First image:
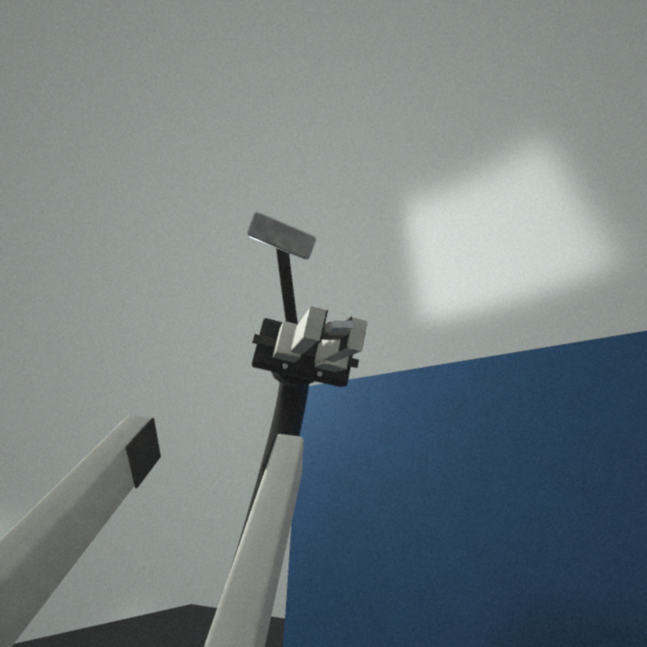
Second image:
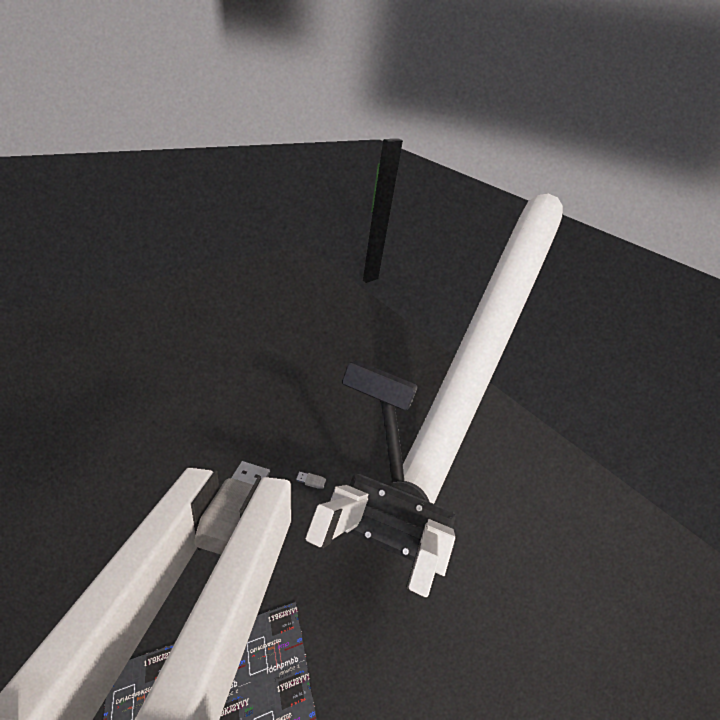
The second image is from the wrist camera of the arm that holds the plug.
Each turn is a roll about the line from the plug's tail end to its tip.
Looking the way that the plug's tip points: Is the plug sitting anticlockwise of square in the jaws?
No
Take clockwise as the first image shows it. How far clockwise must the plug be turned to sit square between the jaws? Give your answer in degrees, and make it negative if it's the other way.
13.2
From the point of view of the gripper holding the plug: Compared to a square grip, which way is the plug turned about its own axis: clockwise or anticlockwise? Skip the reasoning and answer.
Clockwise
